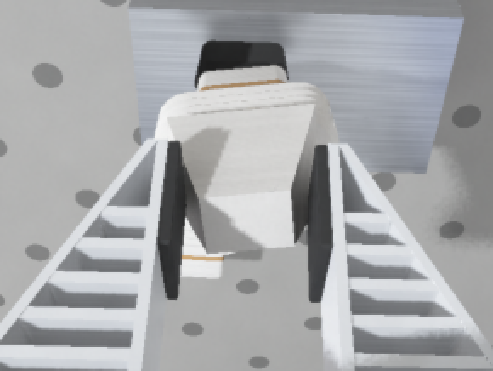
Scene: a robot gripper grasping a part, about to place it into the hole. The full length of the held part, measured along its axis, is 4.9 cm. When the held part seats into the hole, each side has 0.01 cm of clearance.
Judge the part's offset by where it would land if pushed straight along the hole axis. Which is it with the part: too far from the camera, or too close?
Too close to the camera, 1.0 mm.
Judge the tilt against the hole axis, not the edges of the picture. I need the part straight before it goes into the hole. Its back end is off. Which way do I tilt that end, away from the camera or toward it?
Away from the camera.
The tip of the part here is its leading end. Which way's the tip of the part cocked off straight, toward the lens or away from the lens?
Away
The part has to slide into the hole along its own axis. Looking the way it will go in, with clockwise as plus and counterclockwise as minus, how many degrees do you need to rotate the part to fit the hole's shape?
+7°
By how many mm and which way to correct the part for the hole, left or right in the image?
0.6 mm left
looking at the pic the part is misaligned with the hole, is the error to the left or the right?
to the right
